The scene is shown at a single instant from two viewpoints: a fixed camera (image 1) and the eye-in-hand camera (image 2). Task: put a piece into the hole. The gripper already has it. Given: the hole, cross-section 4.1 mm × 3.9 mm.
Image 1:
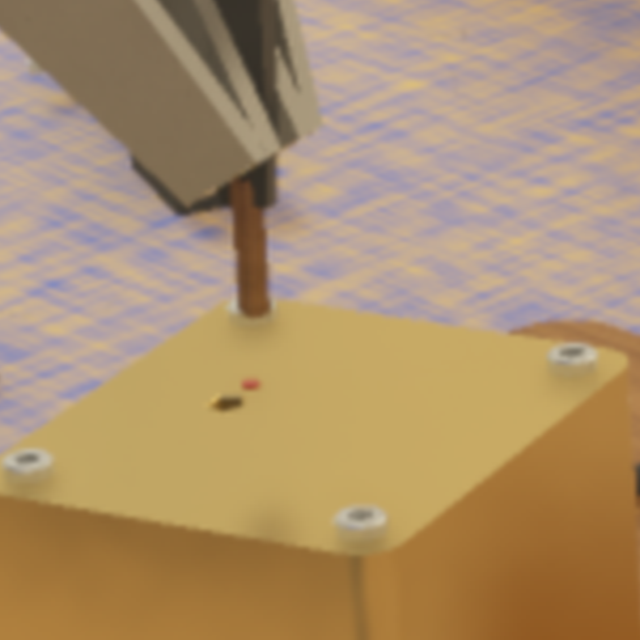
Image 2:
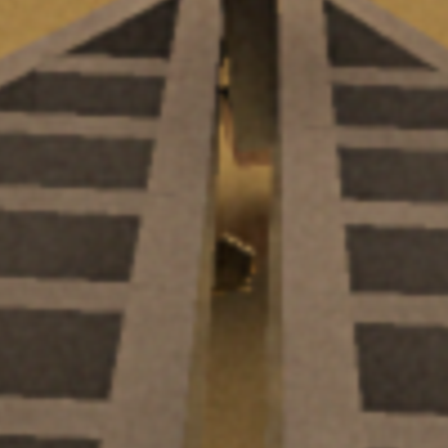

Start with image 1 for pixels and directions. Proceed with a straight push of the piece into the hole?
No. Move the piece 4 mm to the left and 5 mm away from the viewer. Then slide it straight in.
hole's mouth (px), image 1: x=226, y=403
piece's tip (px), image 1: x=255, y=313
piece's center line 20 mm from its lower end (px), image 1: x=244, y=131
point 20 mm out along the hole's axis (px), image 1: x=213, y=225
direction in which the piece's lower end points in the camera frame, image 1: [0.04, 0.97, 0.23]
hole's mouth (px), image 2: x=226, y=265
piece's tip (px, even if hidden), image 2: x=251, y=147
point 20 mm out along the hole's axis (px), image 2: x=227, y=212
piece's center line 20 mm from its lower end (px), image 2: x=248, y=76
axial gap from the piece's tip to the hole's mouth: 12 mm
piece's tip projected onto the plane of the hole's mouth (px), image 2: x=250, y=182
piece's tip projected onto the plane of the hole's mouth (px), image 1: x=263, y=418
